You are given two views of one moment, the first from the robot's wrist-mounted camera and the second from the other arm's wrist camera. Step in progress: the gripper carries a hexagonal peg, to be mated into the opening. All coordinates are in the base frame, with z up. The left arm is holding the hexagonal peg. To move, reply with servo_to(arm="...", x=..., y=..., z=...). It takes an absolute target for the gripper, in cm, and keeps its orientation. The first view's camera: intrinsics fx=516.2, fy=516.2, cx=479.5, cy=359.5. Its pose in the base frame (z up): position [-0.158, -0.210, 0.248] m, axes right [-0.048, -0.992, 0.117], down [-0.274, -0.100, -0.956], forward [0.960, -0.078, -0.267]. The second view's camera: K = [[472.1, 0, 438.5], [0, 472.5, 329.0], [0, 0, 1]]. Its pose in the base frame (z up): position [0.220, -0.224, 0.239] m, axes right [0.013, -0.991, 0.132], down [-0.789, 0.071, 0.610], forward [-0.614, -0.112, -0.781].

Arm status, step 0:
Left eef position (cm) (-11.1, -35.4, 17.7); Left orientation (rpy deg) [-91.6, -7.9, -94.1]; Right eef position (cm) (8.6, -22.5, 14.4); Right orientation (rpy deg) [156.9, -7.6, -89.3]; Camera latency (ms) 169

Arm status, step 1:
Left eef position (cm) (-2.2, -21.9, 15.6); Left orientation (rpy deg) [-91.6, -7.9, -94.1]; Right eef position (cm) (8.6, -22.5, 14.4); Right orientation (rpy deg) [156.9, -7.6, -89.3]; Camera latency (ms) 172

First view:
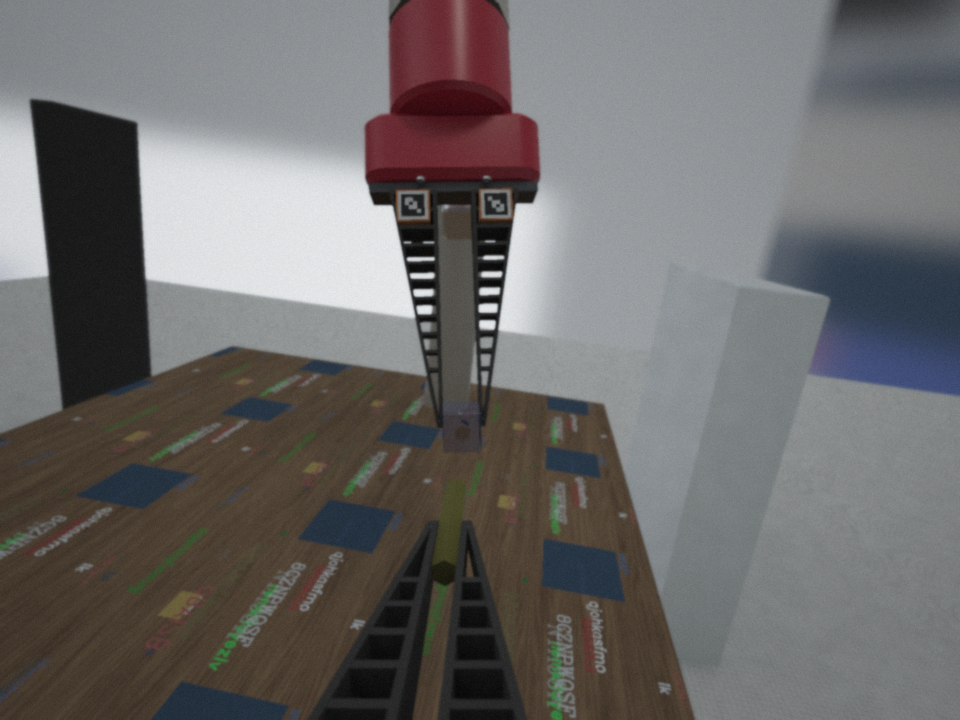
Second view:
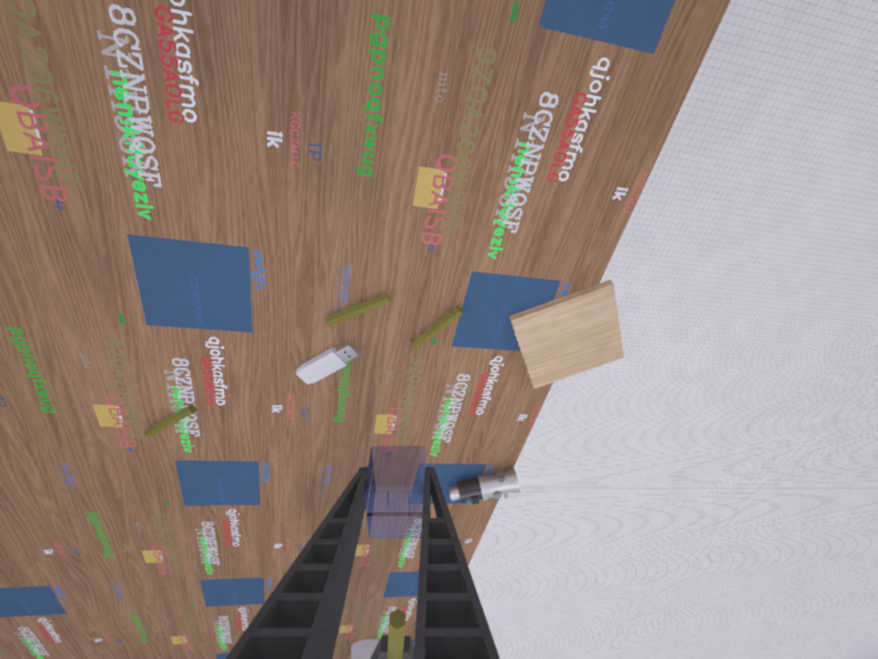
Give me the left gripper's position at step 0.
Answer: (-11.1, -35.4, 17.7)
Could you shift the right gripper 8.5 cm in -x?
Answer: servo_to(arm="right", x=0.1, y=-22.5, z=14.4)
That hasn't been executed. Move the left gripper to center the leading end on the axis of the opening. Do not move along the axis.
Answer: servo_to(arm="left", x=-2.2, y=-22.3, z=15.4)
